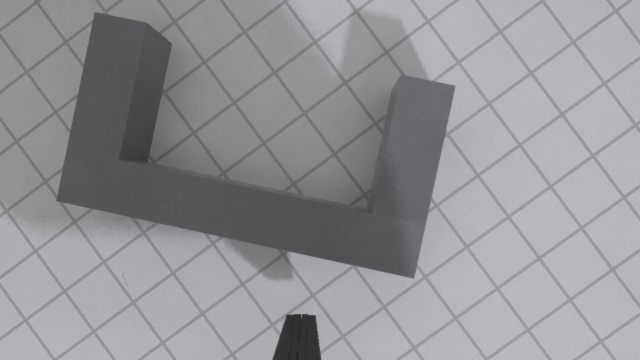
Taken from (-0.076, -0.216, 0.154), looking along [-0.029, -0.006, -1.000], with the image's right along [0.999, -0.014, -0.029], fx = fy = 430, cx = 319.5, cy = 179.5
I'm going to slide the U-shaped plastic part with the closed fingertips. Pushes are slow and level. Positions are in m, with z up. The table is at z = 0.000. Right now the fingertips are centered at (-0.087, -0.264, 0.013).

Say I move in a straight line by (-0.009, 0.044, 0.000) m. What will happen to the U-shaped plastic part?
It slides, and turns counterclockwise by about 10° (seen from above).
